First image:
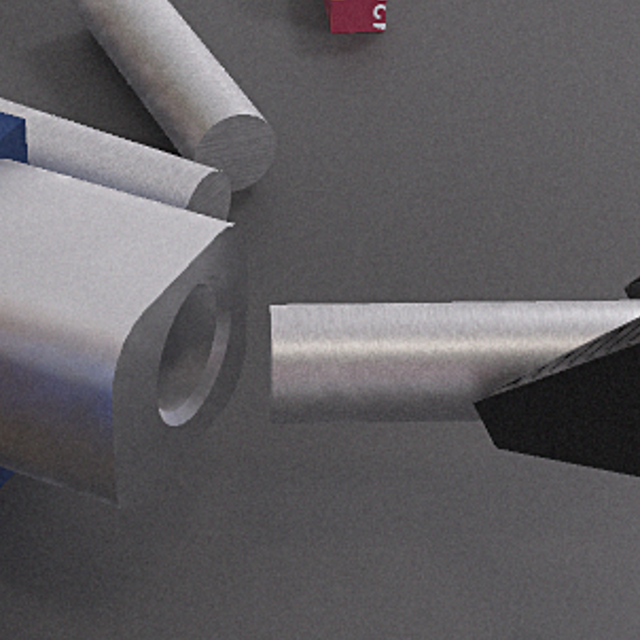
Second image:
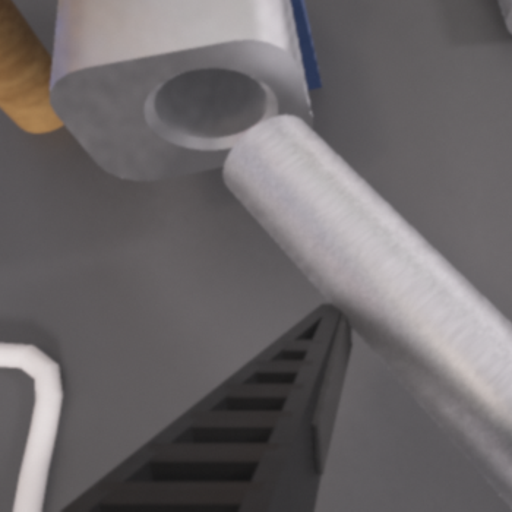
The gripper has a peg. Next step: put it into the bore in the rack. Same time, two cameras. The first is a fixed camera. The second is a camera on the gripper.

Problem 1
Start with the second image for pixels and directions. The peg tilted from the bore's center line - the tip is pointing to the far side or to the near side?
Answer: far side

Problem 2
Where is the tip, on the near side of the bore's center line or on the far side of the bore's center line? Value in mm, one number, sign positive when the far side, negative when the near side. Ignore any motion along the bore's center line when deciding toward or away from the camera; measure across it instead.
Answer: +3.8

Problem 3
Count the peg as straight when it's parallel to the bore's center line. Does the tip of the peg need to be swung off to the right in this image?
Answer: Yes.

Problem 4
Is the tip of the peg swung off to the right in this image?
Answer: No.
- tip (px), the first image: (270, 364)
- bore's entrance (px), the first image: (195, 351)
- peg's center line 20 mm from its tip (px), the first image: (378, 362)
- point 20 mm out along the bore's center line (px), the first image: (294, 382)
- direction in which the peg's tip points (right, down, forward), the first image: [-1.00, 0.01, -0.05]
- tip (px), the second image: (267, 155)
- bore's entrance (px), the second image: (213, 112)
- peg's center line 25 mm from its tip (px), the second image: (336, 227)
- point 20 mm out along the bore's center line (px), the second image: (219, 186)
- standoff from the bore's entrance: 10.5 mm
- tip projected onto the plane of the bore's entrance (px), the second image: (262, 118)
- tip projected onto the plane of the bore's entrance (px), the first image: (219, 348)

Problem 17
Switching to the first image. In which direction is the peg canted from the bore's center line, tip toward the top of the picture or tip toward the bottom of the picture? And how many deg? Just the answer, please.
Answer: 18° down

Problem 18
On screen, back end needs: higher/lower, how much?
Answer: Lower, 18°
